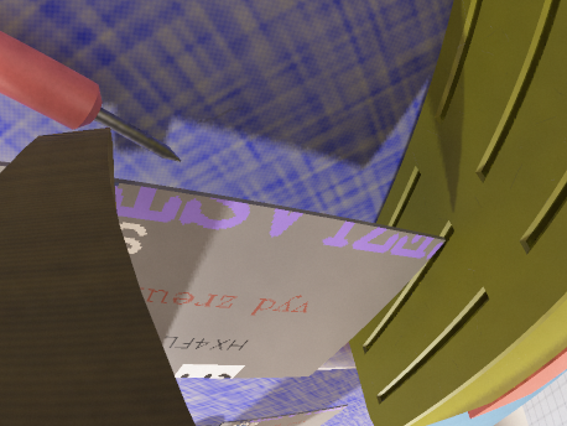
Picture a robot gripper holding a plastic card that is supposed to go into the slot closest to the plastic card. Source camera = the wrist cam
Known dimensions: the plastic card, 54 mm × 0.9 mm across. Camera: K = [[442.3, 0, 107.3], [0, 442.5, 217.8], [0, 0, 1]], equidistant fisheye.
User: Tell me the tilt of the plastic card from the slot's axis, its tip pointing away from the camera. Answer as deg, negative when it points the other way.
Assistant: 19
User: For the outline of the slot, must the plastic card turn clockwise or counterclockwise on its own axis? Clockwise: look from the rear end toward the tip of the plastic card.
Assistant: clockwise
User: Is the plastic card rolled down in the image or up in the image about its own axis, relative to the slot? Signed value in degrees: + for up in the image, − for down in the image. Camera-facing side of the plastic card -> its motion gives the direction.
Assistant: 4
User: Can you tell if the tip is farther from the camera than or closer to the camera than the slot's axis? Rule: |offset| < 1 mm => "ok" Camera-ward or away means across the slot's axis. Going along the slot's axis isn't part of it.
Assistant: closer
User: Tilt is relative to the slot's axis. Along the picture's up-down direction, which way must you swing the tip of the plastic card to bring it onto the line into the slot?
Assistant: Upward
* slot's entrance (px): (401, 300)
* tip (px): (370, 319)
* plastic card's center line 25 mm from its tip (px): (285, 316)
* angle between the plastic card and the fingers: 88°
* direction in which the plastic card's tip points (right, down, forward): [0.97, 0.13, 0.18]
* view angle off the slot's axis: 58°
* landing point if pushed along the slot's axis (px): (406, 311)
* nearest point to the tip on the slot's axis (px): (366, 307)
